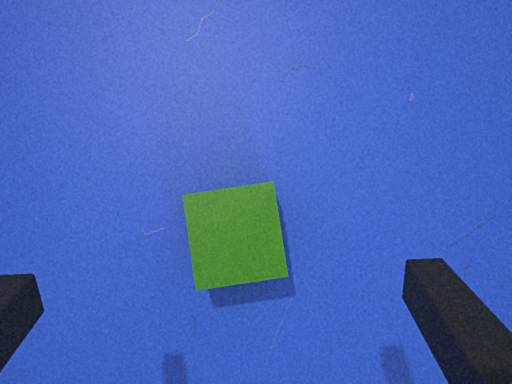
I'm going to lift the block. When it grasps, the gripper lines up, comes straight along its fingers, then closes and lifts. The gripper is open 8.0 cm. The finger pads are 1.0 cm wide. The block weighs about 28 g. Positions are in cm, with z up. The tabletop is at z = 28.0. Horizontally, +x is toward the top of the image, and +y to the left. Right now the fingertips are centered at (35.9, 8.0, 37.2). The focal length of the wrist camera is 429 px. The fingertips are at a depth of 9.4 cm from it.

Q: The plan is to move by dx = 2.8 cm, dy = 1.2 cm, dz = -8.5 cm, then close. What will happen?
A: It's held firmly, and lifts cleanly.

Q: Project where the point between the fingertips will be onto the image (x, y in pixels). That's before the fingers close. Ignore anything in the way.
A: (212, 187)

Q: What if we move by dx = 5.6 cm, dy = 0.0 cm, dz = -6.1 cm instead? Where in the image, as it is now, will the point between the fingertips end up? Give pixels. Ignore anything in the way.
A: (237, 106)
